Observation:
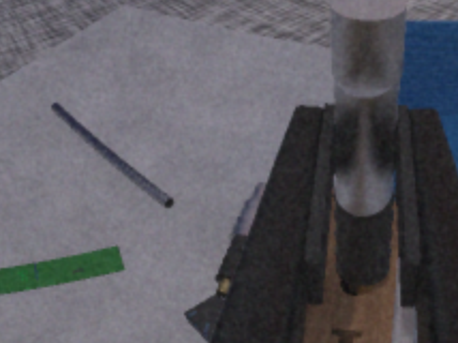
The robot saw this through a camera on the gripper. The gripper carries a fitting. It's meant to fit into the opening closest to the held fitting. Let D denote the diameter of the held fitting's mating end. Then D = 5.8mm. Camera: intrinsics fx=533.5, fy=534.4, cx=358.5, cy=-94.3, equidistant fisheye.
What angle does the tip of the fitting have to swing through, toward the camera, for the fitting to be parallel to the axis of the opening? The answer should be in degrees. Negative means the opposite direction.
0
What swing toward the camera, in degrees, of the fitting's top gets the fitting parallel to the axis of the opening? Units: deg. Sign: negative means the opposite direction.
0
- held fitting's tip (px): (362, 284)
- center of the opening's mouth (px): (354, 284)
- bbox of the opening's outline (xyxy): [340, 274, 368, 295]
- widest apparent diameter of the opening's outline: 28 px
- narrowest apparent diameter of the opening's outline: 21 px
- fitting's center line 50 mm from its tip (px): (366, 110)
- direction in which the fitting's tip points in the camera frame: [-0.01, 0.97, 0.26]
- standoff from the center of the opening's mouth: 0.1 mm
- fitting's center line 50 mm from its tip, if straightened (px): (366, 110)
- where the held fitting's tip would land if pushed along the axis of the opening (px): (362, 284)
